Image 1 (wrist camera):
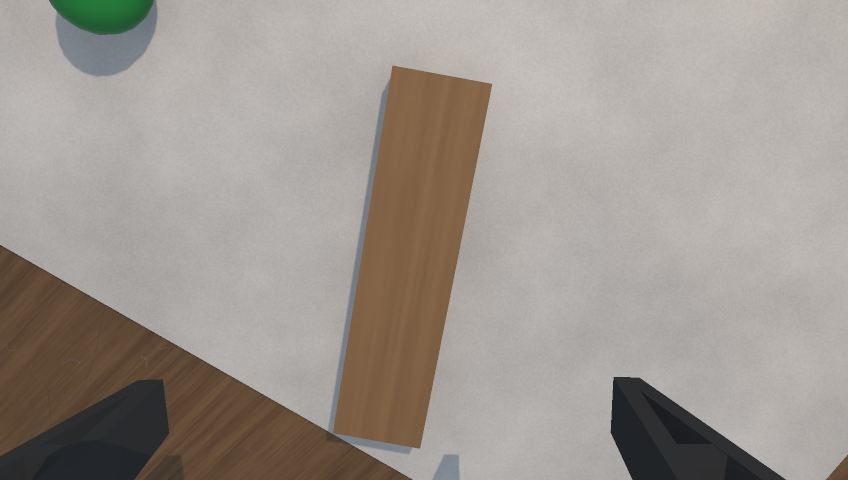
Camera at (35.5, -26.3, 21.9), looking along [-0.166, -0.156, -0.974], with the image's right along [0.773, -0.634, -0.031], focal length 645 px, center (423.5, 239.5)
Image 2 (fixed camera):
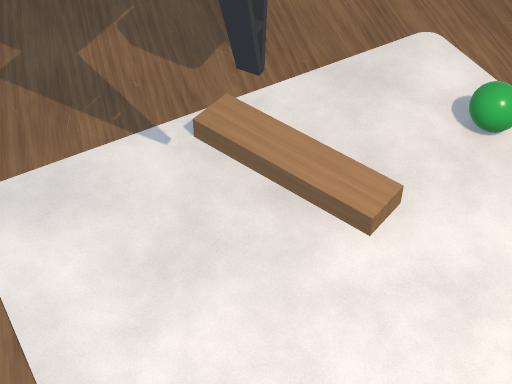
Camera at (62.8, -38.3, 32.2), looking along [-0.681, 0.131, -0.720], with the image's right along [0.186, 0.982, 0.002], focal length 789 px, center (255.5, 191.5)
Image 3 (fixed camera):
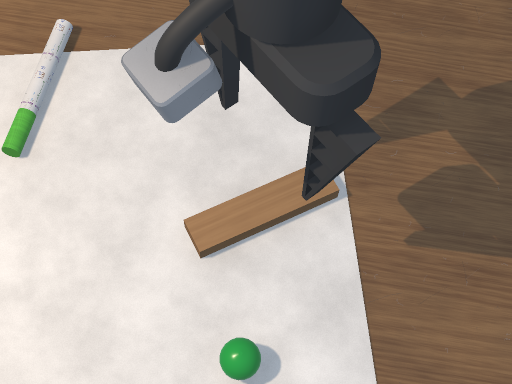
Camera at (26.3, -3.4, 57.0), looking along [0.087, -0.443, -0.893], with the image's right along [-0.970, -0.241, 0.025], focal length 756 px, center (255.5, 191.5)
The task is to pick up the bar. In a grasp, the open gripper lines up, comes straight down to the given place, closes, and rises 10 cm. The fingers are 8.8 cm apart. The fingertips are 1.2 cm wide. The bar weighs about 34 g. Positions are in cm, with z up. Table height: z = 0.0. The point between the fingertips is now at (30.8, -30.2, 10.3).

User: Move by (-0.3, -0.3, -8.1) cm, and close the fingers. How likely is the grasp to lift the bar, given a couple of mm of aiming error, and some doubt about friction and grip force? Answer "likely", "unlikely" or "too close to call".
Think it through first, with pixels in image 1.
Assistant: Open fingertips: (271, 298) and (545, 296)
Their height above the table: 2.1 cm
Way in: clear.
Between the pads: nothing. They close 0.7 cm short of it.
Answer: unlikely

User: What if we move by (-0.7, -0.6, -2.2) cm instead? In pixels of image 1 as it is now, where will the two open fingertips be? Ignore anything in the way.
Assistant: (202, 398) and (579, 396)

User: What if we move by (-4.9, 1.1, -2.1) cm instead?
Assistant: (27, 449) and (391, 449)
